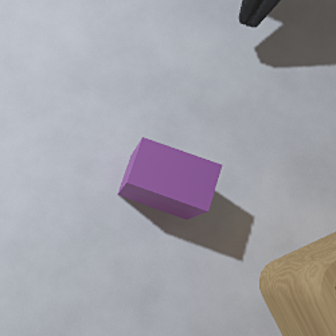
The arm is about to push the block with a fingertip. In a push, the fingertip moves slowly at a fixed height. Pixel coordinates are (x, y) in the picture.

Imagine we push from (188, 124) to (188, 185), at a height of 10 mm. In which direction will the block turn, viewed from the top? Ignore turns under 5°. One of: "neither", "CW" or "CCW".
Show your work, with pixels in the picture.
In the picture, it goes mostly down.
The center of mass is at (165, 180). Projected to the push's height, it's at (161, 184).
The push's line passes right of the center of mass.
Pushing down, right of the center of mass, turns it clockwise.
Answer: CW
